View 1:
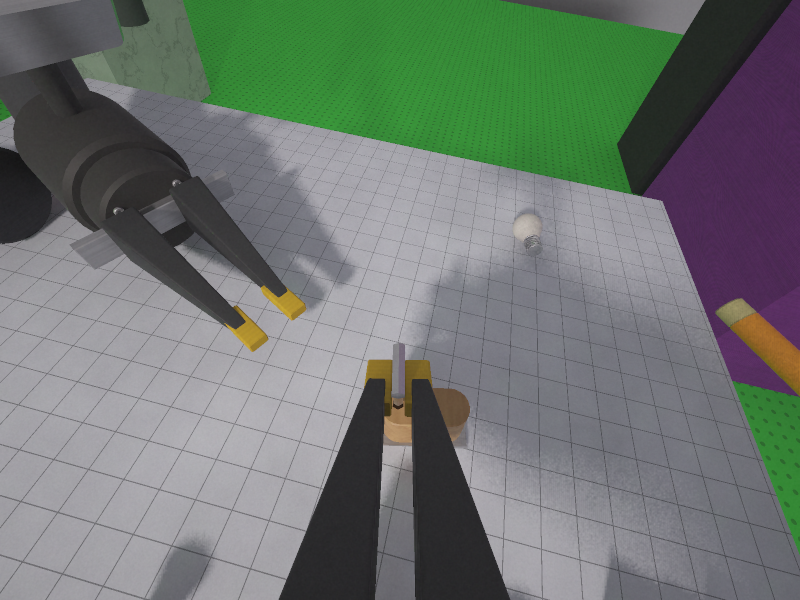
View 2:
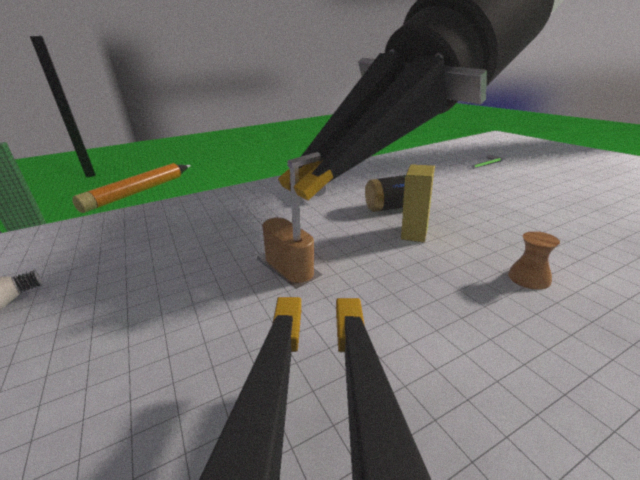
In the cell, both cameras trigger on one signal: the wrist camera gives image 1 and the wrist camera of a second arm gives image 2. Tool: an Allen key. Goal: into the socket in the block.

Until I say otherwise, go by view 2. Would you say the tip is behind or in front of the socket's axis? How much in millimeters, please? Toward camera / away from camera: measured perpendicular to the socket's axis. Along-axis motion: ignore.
In front, 0.5 mm

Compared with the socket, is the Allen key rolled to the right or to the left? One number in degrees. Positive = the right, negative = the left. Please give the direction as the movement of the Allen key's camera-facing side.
0
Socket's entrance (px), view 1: [398, 403]
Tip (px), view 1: [398, 401]
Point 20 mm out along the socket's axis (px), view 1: [398, 386]
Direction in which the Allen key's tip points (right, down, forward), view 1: [-0.01, 0.60, 0.80]
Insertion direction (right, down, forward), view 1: [-0.01, 0.60, 0.80]
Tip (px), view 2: [296, 239]
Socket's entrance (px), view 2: [298, 240]
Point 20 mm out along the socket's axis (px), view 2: [297, 211]
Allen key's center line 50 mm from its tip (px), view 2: [293, 159]
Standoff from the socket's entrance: 1.1 mm
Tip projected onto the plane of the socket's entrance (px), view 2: [296, 240]
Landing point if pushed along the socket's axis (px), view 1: [398, 401]

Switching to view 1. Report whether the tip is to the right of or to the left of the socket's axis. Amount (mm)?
0.0 mm
